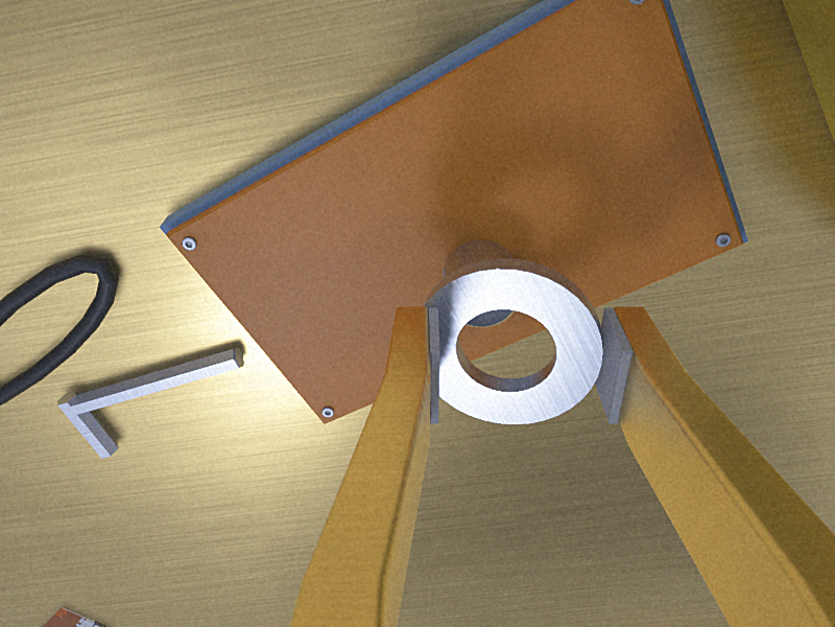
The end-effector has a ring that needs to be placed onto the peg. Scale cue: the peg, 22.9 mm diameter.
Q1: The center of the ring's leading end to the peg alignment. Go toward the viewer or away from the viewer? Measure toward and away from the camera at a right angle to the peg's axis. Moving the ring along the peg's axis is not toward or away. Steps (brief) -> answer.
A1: Leading end at (507, 339), peg at (482, 298)
Gap along the axis ≈ 16.5 mm
Pushed straight on, it lands at (502, 307)
Its miss has a component of 11.7 px away from the viewer
Scale that way ≈ 2.84 px/mm
Offset = 11.7 / 2.84 = 4.1 mm
Answer: Toward
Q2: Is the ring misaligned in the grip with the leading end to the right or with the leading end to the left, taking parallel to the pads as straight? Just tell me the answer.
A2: Right
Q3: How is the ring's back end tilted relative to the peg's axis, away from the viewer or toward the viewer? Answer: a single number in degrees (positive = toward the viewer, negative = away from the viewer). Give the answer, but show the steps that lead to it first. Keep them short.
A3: If it were straight, the ring would be seen about 36° from end-on
It's seen about 34° from end-on
Its back end leans 36 - 34 = 2° toward the viewer, so its leading end points away from the viewer
Answer: 2
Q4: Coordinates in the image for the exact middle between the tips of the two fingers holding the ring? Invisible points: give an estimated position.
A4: (517, 342)
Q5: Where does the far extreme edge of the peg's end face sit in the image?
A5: (487, 326)
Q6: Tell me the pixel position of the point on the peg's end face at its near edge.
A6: (478, 269)
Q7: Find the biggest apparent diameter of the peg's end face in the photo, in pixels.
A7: 68 px
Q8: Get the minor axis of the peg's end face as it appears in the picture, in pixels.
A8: 57 px
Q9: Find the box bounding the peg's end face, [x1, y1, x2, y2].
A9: [449, 268, 516, 326]
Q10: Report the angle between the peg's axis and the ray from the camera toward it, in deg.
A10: 32°
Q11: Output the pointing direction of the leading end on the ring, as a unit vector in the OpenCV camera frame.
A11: [0.20, -0.53, 0.83]
